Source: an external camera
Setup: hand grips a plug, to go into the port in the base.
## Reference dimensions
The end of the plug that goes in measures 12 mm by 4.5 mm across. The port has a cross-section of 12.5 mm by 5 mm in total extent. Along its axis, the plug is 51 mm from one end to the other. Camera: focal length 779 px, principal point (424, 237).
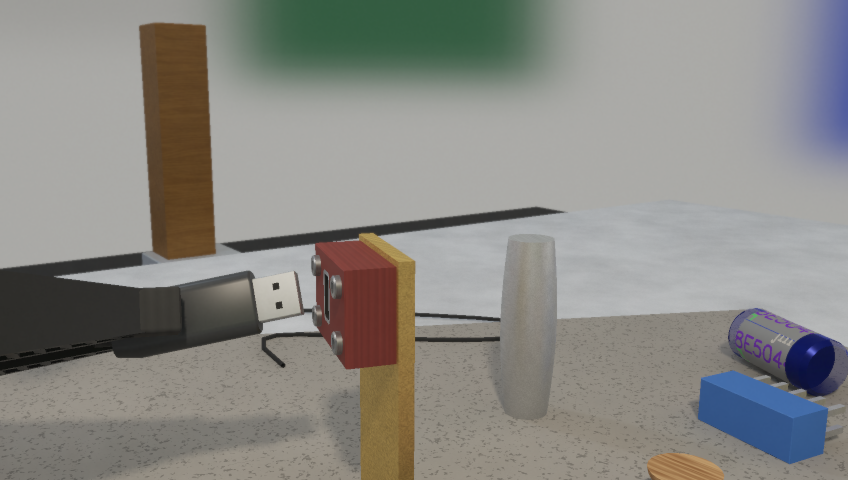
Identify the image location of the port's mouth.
(326, 296)

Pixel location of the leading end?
(299, 292)

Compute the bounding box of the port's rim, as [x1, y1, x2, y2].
[324, 272, 329, 320]

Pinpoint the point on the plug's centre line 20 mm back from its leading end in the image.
(228, 307)

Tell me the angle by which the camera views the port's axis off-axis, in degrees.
78

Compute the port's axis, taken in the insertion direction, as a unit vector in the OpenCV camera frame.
[0.94, -0.06, 0.32]

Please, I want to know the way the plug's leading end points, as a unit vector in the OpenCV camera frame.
[0.98, -0.20, 0.01]

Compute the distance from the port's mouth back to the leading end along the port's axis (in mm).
7.5

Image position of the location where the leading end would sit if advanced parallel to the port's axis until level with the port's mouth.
(326, 290)

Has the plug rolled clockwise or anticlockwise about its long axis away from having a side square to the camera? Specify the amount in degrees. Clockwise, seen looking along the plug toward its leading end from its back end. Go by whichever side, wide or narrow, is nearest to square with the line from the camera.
9 degrees anticlockwise

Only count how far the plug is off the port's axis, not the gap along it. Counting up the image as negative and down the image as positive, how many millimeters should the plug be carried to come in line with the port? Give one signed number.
+1.7 mm

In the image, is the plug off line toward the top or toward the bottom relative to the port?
Toward the top

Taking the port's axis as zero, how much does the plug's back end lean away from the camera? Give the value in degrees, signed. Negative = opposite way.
19

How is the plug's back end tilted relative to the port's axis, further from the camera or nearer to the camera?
further

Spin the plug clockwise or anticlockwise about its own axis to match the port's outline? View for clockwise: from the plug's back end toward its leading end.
clockwise
